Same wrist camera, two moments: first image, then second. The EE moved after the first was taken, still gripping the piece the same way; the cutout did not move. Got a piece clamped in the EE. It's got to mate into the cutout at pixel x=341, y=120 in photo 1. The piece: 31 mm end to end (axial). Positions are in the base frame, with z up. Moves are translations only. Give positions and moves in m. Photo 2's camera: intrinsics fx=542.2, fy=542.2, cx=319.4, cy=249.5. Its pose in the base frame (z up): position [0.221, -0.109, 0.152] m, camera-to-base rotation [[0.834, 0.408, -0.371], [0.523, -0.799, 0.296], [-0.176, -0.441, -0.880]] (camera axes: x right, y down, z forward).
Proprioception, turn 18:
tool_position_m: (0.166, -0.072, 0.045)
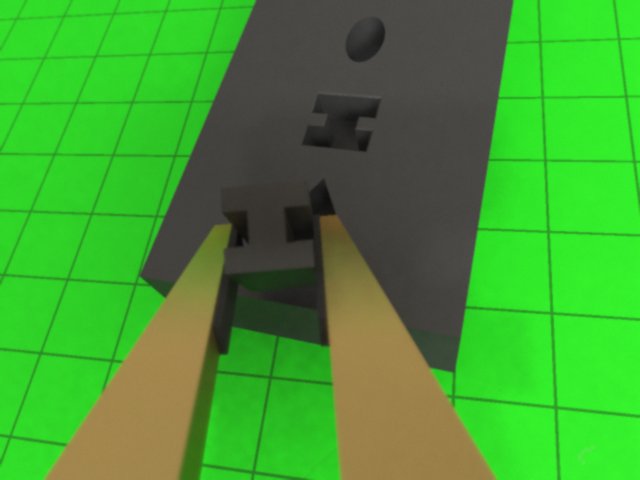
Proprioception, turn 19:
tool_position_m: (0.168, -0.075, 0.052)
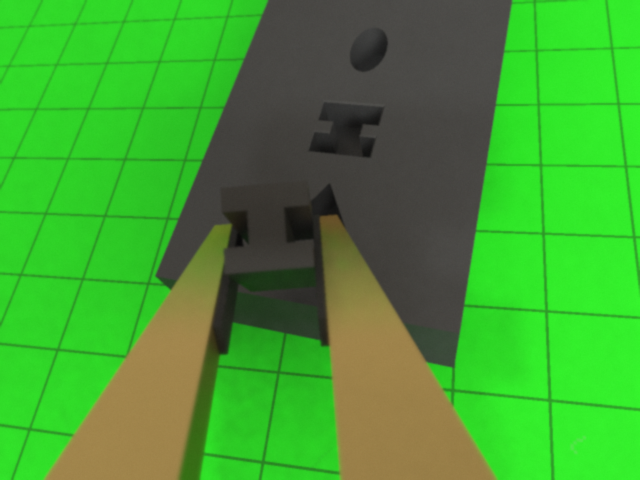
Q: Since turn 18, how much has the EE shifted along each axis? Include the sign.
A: (0.002, -0.003, 0.007)
